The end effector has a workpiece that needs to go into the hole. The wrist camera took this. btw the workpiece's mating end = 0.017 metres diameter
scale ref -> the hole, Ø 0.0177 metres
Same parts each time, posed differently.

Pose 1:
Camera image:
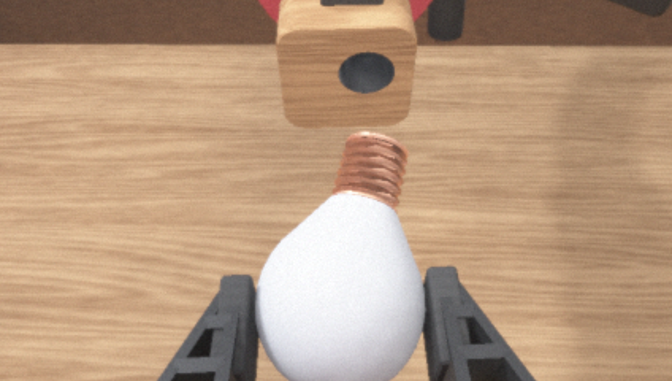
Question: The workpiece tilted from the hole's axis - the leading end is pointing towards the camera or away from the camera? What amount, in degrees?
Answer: towards, 13 degrees
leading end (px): (377, 146)
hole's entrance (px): (366, 73)
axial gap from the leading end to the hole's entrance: 32.8 mm

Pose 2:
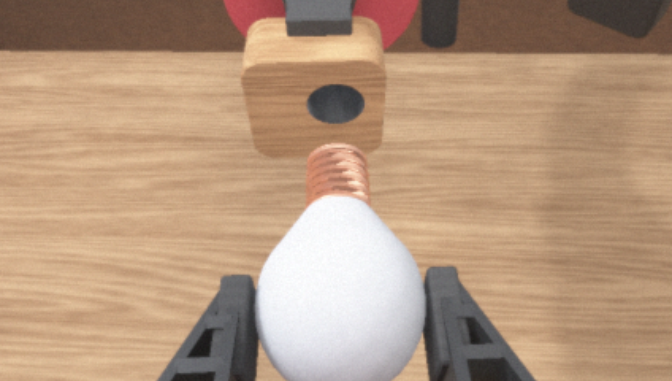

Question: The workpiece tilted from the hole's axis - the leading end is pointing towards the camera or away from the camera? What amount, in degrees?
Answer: 0 degrees
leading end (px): (337, 161)
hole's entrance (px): (335, 104)
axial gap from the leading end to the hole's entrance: 21.2 mm

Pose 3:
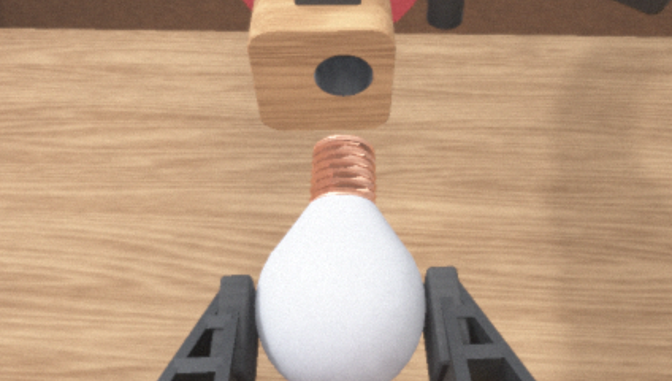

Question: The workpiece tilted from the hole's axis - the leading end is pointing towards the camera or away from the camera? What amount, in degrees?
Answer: towards, 6 degrees
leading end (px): (344, 150)
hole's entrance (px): (343, 76)
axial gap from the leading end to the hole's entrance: 25.2 mm

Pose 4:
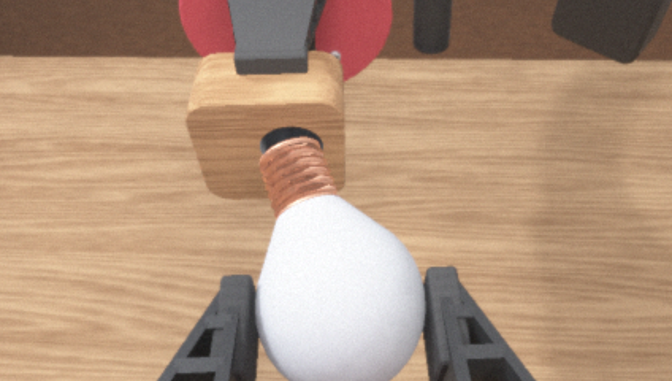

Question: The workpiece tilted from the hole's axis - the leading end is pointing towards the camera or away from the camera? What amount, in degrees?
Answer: towards, 9 degrees
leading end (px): (289, 154)
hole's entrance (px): (291, 147)
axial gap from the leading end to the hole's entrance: 7.1 mm

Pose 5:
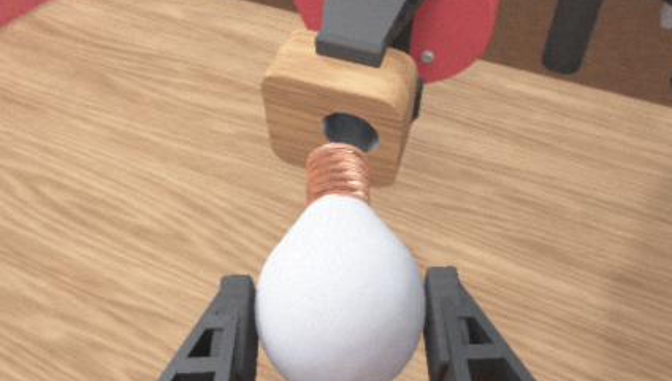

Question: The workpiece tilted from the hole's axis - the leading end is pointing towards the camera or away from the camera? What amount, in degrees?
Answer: away, 7 degrees
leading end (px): (337, 161)
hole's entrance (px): (349, 133)
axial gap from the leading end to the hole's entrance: 11.5 mm

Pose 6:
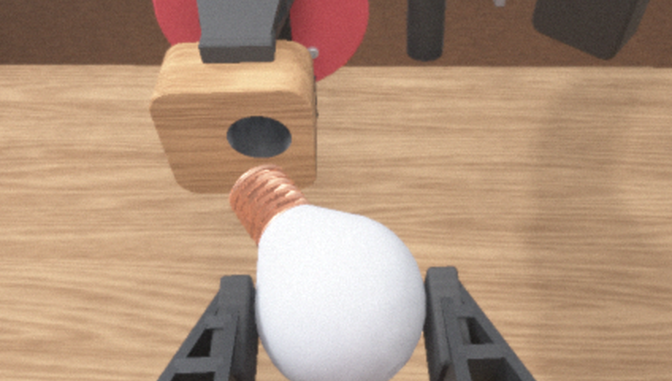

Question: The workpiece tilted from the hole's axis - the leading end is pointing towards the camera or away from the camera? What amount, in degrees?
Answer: away, 10 degrees
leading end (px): (256, 187)
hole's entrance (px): (259, 137)
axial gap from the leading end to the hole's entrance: 11.6 mm

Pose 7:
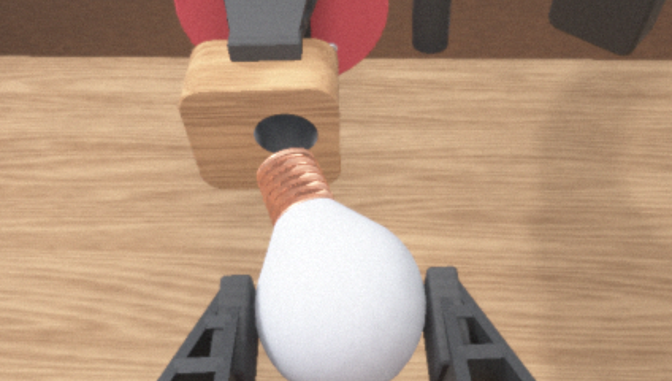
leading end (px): (285, 167)
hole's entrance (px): (286, 135)
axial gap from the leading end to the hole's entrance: 8.9 mm

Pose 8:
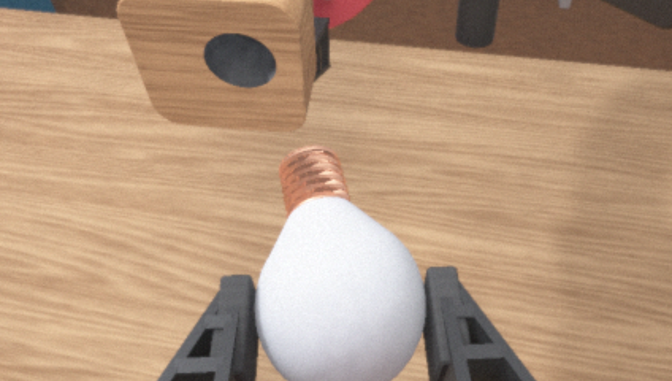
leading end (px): (308, 163)
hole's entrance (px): (240, 61)
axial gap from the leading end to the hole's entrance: 5.9 mm
